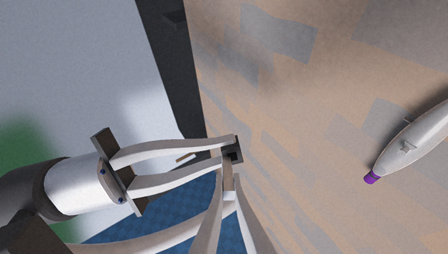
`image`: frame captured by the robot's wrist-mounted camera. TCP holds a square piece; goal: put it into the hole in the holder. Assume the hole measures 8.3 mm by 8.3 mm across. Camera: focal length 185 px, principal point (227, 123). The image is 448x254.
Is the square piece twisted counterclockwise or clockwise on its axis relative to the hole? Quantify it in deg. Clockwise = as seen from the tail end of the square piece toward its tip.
Unclear from this view: somewhere between 42 degrees clockwise and 11 degrees clockwise. I'd look again from closer, or from another side.
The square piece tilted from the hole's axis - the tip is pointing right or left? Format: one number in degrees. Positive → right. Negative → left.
0
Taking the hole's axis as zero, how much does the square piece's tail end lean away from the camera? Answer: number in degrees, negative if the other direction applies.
0
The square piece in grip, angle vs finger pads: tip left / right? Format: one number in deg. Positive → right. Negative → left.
-2
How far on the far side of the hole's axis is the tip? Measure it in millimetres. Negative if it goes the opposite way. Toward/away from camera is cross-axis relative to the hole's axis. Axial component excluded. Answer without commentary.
1
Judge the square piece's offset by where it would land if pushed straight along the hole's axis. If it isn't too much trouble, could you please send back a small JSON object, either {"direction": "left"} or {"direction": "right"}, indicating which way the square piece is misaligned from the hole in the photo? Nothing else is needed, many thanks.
{"direction": "left"}
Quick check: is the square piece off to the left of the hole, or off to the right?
It's off to the left.
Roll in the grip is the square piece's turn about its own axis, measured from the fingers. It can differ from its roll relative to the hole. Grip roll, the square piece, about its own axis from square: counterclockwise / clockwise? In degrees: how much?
Can't tell exactly from this view: somewhere between 20 degrees clockwise and 11 degrees counterclockwise. A closer look or another angle would help.
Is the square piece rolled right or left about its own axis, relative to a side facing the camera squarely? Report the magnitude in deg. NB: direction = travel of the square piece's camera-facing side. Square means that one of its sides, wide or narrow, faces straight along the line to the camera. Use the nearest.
Can't tell exactly from this view: probably between 11 degrees left and 19 degrees right. A closer look or another angle would help.
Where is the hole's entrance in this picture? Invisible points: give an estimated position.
(232, 156)
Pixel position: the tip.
(226, 160)
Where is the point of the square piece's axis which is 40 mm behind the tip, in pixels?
(228, 193)
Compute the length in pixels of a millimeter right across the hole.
1.1
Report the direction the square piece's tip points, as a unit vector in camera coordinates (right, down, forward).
[-0.05, -0.37, 0.93]
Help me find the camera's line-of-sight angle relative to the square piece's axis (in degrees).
34 degrees
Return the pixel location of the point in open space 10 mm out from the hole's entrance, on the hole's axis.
(233, 163)
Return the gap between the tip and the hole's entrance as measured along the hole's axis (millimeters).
3 mm
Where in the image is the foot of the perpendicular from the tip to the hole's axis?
(232, 158)
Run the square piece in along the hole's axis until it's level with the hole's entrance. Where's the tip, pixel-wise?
(226, 159)
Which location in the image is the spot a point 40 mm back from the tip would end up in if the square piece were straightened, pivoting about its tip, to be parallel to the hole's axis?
(228, 193)
